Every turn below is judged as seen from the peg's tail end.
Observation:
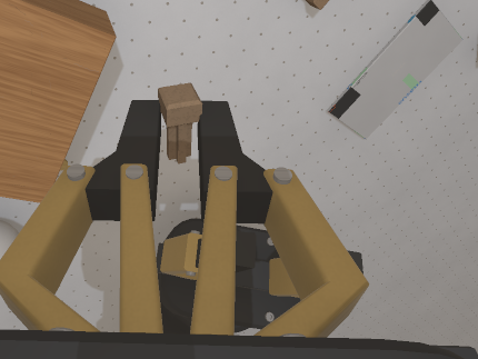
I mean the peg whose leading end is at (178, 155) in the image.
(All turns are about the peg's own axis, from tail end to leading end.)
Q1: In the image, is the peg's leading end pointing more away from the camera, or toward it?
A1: away
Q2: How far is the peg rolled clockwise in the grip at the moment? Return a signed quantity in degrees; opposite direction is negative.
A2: -16
